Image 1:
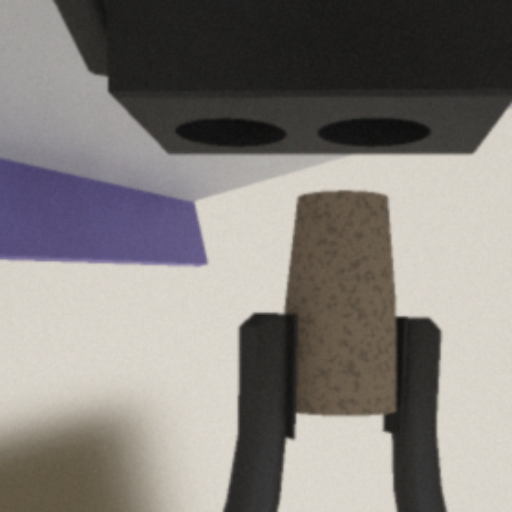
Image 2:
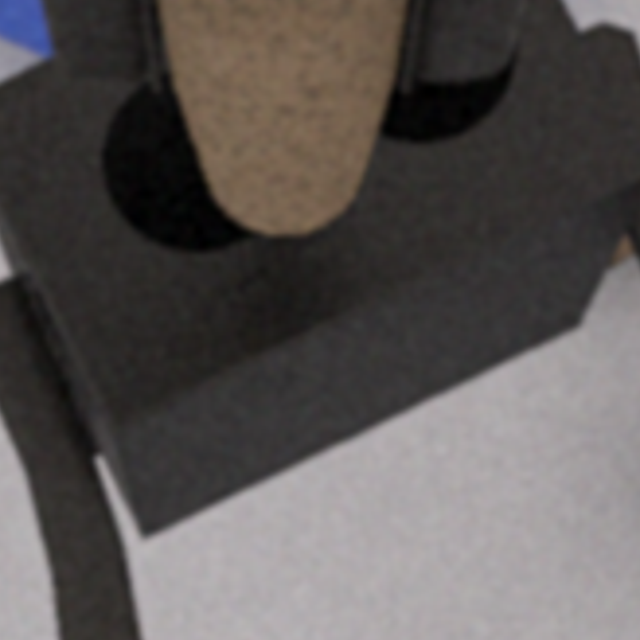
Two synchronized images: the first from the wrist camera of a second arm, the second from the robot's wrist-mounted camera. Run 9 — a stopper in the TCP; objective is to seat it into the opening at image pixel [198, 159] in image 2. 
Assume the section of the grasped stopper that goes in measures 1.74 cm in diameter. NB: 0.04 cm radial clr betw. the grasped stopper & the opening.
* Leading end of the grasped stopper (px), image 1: (342, 198)
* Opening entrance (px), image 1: (373, 133)
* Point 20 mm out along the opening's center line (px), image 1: (368, 260)
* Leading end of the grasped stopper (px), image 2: (285, 157)
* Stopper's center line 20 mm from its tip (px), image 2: (283, 21)
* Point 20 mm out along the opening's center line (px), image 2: (187, 37)
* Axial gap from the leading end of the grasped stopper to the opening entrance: 0.012 m
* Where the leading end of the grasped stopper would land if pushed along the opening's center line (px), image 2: (284, 218)
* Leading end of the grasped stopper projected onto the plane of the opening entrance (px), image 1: (345, 118)
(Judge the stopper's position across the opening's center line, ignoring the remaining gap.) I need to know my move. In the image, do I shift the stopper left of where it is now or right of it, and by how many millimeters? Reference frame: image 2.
Left of it, 8 mm
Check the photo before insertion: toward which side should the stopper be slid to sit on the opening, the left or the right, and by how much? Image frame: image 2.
The left, 8 mm
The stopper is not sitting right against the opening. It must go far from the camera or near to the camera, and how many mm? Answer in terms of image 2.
Far from the camera, by 6 mm.
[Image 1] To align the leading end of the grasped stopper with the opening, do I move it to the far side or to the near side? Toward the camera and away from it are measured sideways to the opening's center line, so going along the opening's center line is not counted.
Far side
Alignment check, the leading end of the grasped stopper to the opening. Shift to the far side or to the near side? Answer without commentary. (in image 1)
Far side
